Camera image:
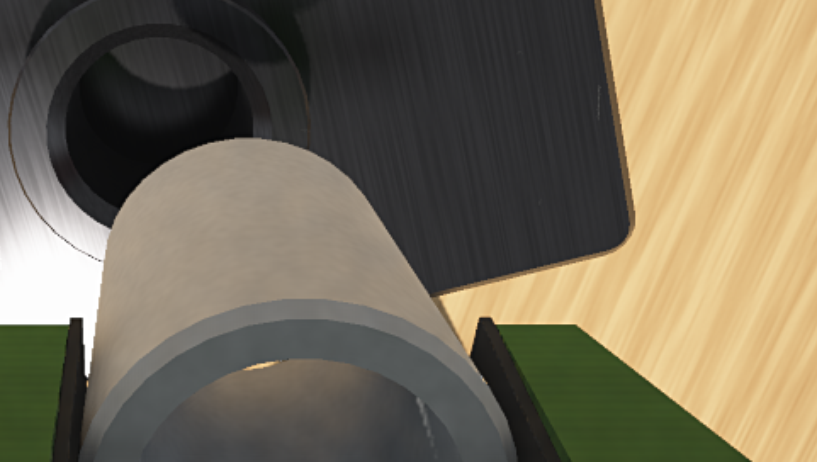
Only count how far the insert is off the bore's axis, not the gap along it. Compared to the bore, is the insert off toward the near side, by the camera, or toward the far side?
Toward the far side, 2 mm.
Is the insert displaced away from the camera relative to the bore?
Yes
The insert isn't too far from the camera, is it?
Yes, it is.
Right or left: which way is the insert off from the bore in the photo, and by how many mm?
Right, 7 mm
